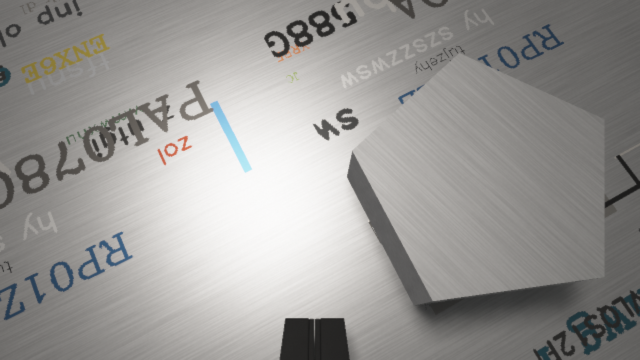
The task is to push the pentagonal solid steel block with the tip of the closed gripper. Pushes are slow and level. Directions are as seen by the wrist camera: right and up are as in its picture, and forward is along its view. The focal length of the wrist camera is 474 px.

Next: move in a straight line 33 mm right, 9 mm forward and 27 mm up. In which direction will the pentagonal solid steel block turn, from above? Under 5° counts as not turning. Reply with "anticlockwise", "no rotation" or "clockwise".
no rotation

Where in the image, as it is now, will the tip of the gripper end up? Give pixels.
(431, 229)

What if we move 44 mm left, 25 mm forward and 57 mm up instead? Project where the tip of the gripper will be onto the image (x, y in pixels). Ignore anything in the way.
(176, 127)

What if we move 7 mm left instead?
(288, 335)
